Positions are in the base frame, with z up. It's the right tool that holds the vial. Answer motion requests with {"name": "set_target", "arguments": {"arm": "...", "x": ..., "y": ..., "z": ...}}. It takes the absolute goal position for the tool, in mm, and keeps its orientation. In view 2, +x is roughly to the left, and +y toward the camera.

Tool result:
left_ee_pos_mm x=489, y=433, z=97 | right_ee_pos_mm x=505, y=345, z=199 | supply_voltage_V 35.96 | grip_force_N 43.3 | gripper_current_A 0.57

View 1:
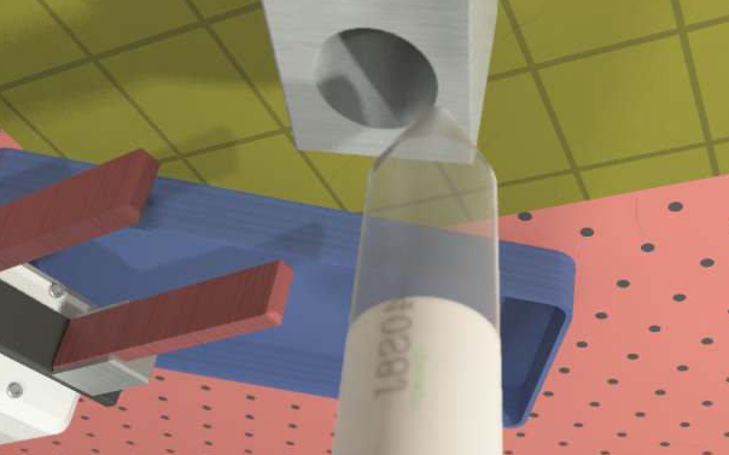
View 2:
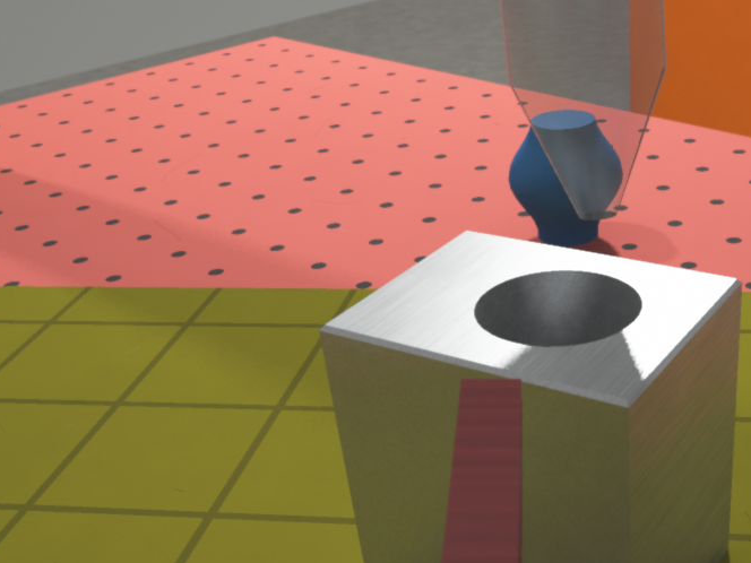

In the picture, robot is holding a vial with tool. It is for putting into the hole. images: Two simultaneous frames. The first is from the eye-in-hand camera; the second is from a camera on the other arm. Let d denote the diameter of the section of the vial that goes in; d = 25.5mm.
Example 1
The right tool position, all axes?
x=505, y=345, z=199
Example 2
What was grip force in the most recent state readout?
43.3 N
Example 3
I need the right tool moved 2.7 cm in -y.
{"name": "set_target", "arguments": {"arm": "right", "x": 505, "y": 318, "z": 199}}
